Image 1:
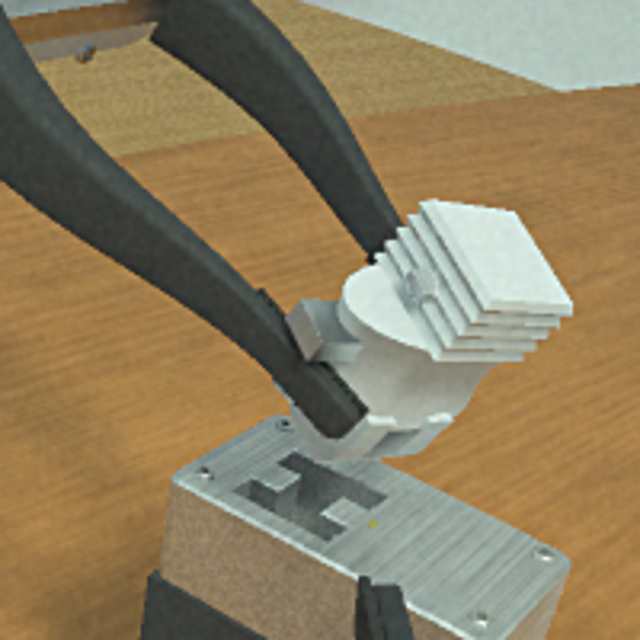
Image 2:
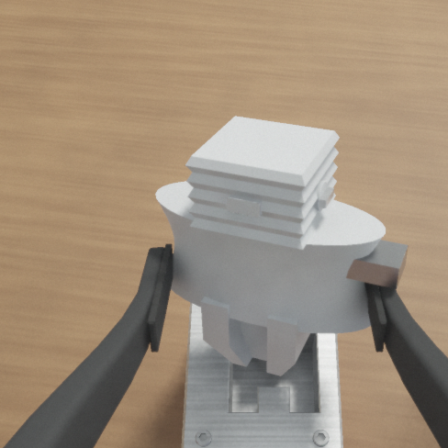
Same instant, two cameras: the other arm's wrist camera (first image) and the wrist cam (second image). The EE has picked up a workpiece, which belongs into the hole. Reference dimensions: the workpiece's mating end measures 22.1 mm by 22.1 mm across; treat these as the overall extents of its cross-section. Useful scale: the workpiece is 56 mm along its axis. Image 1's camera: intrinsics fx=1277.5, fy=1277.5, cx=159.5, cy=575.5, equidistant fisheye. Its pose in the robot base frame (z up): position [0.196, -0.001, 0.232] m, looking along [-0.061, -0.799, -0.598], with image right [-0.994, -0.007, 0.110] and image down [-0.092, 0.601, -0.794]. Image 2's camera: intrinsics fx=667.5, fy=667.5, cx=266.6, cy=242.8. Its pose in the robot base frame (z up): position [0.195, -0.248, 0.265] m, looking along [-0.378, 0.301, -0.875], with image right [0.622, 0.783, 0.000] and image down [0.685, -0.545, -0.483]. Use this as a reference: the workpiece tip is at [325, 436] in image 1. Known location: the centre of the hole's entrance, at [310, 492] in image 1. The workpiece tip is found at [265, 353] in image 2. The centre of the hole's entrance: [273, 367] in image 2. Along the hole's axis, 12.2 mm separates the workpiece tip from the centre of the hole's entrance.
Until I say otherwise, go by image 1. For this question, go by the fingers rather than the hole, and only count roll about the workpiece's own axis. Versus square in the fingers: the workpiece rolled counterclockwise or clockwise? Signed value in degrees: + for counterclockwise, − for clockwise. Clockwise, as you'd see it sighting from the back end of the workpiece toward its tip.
-21
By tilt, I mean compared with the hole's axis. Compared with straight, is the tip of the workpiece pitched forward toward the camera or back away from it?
The tip is pitched back away from the camera.
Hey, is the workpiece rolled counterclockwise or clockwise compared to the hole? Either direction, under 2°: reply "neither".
Clockwise
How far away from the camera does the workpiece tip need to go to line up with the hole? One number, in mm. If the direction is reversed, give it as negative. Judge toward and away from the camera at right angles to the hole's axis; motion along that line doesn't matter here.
-2
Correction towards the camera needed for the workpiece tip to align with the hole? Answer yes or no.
Yes
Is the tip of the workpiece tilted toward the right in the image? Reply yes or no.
no
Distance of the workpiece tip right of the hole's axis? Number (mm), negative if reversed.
1
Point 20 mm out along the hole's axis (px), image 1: [328, 405]
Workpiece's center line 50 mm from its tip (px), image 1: [483, 274]
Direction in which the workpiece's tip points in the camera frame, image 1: [-0.46, 0.49, 0.74]
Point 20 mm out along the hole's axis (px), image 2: [274, 340]
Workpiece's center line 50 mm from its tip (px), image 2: [265, 169]
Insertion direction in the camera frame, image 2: [0.00, 0.48, 0.88]
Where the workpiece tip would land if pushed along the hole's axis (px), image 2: [265, 369]
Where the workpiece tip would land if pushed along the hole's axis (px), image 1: [314, 488]
